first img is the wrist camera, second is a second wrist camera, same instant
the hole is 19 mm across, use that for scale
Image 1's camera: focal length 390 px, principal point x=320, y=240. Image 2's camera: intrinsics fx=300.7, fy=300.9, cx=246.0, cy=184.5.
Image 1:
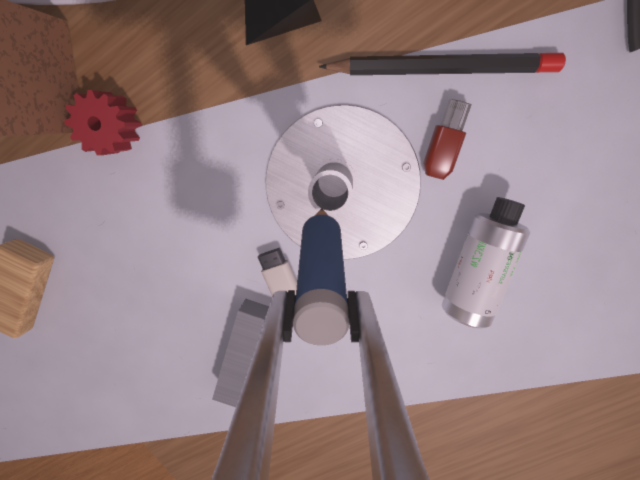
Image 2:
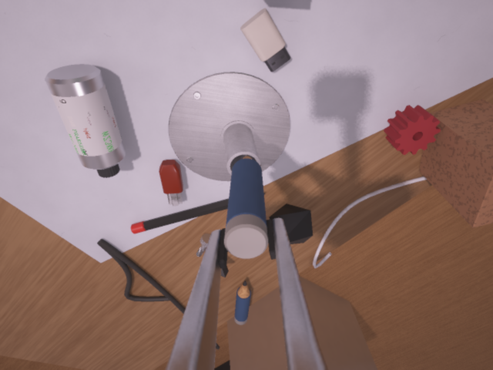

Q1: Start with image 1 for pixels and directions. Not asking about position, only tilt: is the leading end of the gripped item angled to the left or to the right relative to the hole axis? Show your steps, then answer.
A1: Leading end at x=321, y=210
50 mm back along its center line: x=321, y=260
If it were straight, that would be at x=311, y=237
The difference has a component of 9.5 px to the right
At about 2.46 px/mm, that's 9.5 / 2.46 = 3.9 mm
Its tail end leans asin(3.9 / 50) = 4° that way, so its leading end points to the left
So: Left
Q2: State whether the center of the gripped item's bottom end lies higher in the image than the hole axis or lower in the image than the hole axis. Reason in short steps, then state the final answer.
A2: Leading end at x=321, y=210, hole at x=330, y=192
Gap along the axis ≈ 2.2 mm
Pushed straight in, it lands at x=321, y=209
Its miss has a component of 16.4 px toward the bottom of the picture
Scale that way ≈ 1.88 px/mm
Offset = 16.4 / 1.88 = 8.7 mm
So: Lower
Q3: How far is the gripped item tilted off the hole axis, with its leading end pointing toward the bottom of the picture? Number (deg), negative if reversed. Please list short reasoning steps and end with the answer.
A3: Leading end at x=321, y=210
50 mm back along its center line: x=321, y=260
If it were straight, that would be at x=311, y=237
The difference has a component of 24.0 px toward the bottom of the picture
At about 2.34 px/mm, that's 24.0 / 2.34 = 10.3 mm
Its tail end leans asin(10.3 / 50) = 12° that way, so its leading end points toward the top of the picture
So: -12
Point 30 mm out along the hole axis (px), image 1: x=326, y=204
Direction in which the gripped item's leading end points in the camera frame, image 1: [0.01, -0.48, 0.88]
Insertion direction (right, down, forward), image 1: [0.08, -0.29, 0.95]
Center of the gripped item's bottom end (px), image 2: x=247, y=156
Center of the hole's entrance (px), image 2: x=243, y=165
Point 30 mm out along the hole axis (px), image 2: x=249, y=194
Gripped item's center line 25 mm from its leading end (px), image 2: x=246, y=172
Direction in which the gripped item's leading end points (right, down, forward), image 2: [0.01, -0.48, 0.88]
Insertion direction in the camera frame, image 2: [-0.12, -0.63, 0.77]
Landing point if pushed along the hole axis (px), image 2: x=246, y=154
